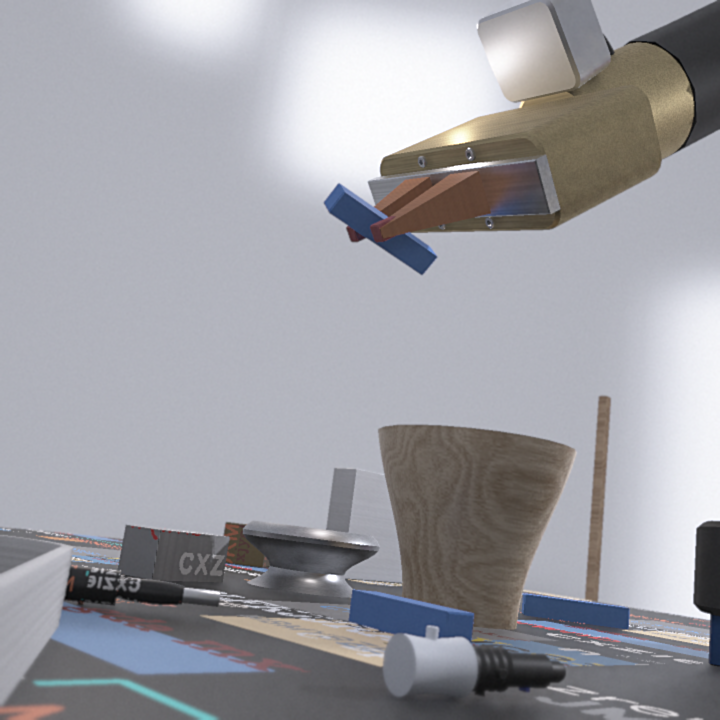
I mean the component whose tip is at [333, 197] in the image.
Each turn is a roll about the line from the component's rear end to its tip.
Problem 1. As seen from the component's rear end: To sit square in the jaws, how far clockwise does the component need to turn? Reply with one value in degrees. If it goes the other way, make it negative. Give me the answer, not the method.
28
